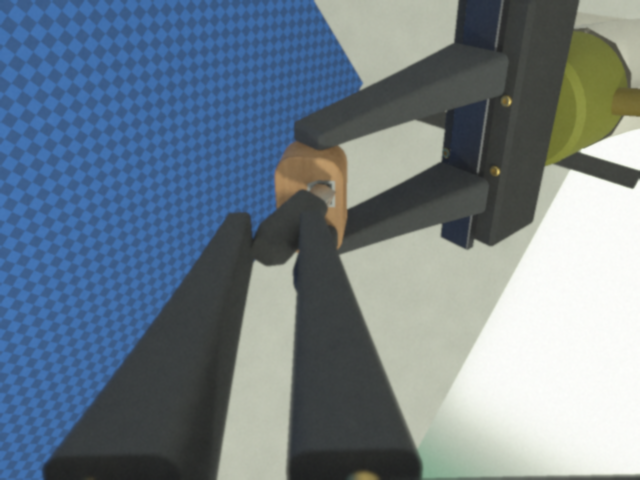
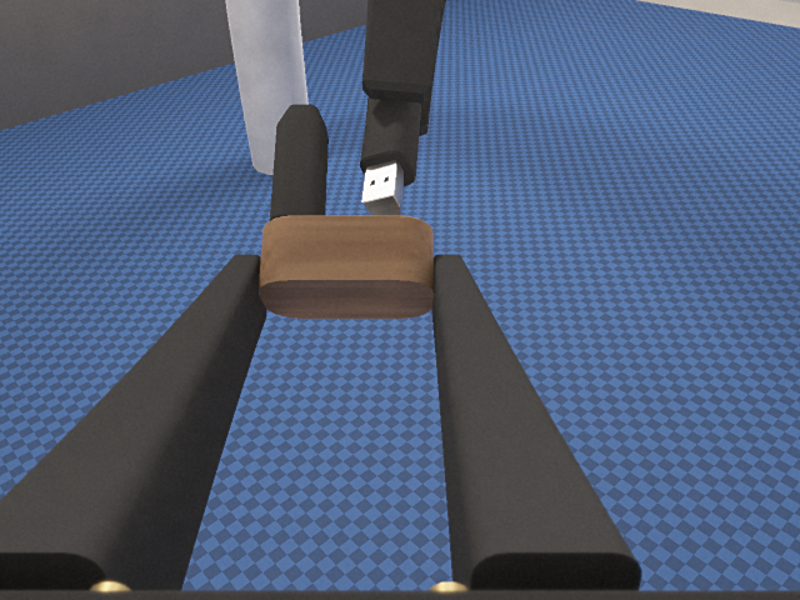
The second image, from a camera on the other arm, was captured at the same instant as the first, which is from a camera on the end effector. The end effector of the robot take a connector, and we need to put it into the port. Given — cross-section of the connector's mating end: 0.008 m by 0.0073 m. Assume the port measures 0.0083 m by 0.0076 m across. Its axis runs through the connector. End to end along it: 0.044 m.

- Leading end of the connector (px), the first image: (323, 195)
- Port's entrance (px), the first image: (321, 193)
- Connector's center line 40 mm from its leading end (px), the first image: (270, 245)
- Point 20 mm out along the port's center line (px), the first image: (312, 221)
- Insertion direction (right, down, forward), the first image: [0.14, -0.52, 0.84]
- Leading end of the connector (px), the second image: (383, 209)
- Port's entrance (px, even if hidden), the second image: (375, 229)
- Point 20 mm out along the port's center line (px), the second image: (376, 156)
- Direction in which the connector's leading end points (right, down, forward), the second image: [-0.07, 0.81, -0.58]
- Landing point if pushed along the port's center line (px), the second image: (383, 227)
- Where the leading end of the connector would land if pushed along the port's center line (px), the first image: (324, 189)
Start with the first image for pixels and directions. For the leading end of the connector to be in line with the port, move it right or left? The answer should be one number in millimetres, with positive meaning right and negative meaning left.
-1
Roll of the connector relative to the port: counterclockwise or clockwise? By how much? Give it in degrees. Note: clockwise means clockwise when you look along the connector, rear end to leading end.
Clockwise, 23 degrees
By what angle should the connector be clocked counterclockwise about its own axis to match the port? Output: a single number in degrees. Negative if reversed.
23
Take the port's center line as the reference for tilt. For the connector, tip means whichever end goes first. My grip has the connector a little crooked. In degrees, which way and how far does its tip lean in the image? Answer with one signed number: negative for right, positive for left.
-15°
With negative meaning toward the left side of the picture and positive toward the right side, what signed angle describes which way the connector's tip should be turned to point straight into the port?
-15°
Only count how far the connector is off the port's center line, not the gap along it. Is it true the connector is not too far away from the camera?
Yes
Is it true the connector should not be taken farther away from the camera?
No
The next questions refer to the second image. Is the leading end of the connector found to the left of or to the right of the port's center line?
Right
